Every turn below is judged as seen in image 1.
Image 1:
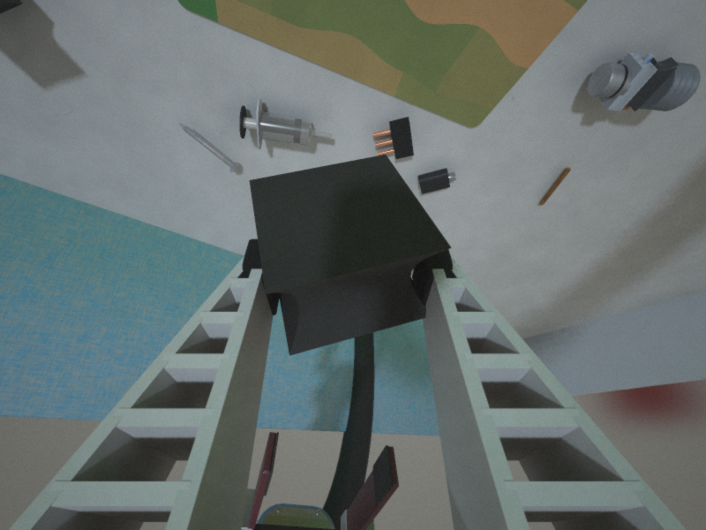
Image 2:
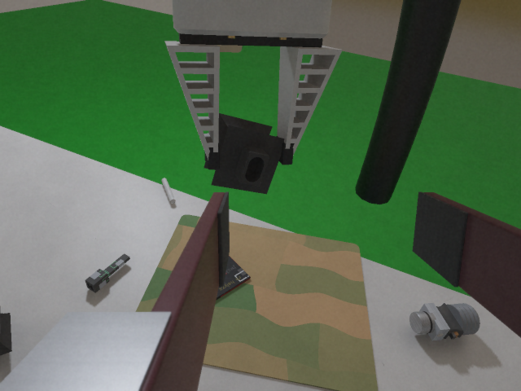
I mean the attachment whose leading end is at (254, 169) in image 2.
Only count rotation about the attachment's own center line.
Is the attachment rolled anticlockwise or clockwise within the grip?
Anticlockwise
